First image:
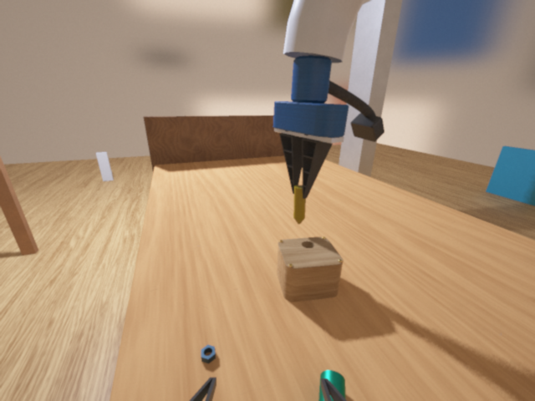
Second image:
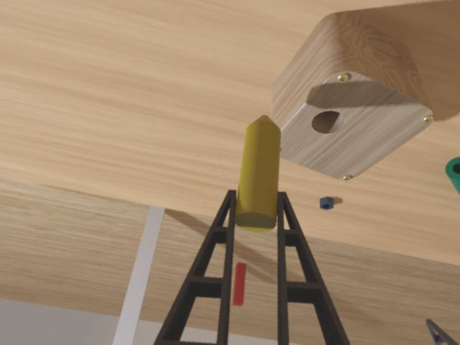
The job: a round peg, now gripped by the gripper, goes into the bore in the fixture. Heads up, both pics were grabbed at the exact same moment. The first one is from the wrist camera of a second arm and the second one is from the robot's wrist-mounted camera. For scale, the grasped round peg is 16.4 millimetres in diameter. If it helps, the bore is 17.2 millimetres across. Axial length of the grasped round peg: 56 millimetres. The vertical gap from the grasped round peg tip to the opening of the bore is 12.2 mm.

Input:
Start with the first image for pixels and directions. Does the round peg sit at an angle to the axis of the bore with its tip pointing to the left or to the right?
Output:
right
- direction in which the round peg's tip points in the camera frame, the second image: [0.12, -0.81, 0.58]
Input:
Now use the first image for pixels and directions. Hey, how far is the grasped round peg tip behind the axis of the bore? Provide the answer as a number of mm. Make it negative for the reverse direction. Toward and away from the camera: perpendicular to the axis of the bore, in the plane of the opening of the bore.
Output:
33.4
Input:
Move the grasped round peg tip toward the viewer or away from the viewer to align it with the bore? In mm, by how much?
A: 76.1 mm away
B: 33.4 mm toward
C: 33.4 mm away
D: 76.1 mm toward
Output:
B
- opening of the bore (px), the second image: (328, 122)
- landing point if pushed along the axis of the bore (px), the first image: (298, 231)
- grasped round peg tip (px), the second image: (264, 117)
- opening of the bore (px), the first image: (307, 244)
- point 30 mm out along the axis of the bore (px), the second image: (332, 168)
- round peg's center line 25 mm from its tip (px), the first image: (299, 207)
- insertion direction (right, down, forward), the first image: [-0.01, 0.92, 0.38]
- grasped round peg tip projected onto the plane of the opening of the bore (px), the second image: (265, 100)
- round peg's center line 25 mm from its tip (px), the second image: (260, 158)
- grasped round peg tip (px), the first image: (299, 223)
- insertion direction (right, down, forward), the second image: [0.10, -0.80, 0.59]
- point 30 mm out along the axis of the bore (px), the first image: (309, 224)
